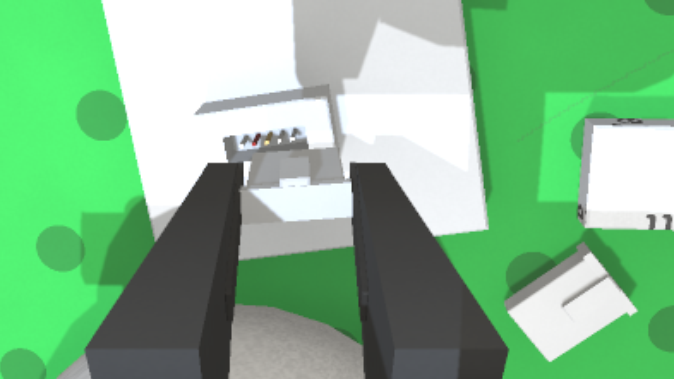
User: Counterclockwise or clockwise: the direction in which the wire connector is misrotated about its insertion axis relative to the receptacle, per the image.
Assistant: clockwise
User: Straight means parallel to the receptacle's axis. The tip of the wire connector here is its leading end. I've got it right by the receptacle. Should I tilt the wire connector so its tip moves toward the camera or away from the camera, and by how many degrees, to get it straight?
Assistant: Tip toward the camera, 2°
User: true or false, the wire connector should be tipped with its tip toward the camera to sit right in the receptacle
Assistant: true
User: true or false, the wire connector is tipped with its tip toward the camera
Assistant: false
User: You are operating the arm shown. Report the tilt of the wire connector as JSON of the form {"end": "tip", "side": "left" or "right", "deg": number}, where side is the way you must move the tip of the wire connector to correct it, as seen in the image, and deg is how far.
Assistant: {"end": "tip", "side": "right", "deg": 4}
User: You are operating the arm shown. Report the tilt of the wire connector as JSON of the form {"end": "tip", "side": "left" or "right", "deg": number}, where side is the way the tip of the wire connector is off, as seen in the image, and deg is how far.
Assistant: {"end": "tip", "side": "left", "deg": 4}
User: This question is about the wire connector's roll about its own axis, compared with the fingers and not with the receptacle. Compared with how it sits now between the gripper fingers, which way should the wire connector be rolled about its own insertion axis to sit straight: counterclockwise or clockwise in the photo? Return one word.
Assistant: clockwise
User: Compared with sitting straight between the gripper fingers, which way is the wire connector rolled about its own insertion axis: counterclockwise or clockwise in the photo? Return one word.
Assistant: counterclockwise
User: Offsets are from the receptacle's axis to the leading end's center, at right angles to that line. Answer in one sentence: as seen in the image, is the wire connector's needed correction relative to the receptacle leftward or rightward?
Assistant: Its needed correction is leftward.
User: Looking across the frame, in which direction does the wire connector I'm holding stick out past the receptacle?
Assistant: To the right.
